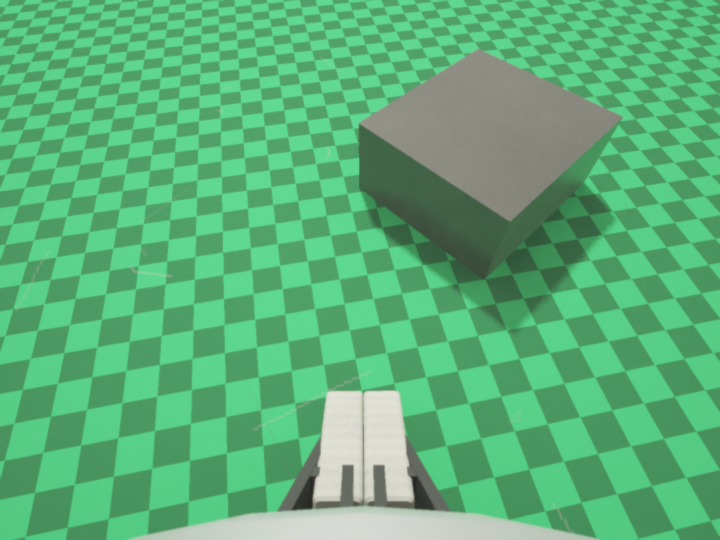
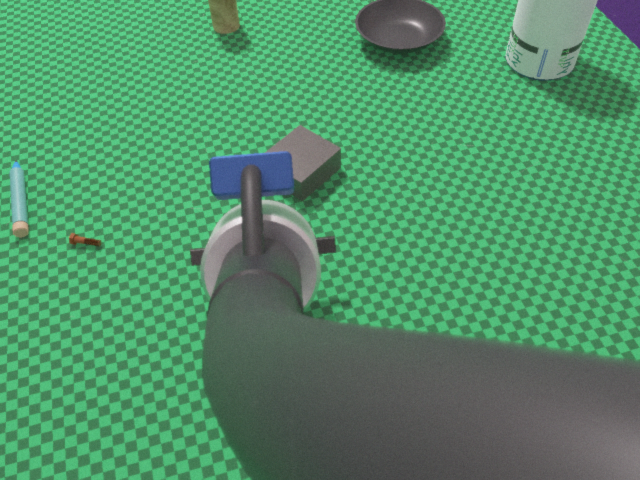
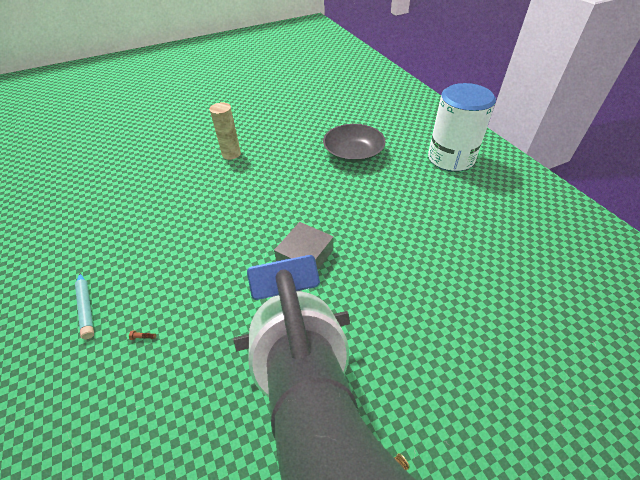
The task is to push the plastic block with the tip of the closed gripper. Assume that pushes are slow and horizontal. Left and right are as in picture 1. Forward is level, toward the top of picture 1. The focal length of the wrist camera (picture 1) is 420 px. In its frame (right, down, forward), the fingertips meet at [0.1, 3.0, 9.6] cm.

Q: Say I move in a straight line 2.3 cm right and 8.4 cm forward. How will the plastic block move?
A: It slides, and turns clockwise by about 30° (seen from above).
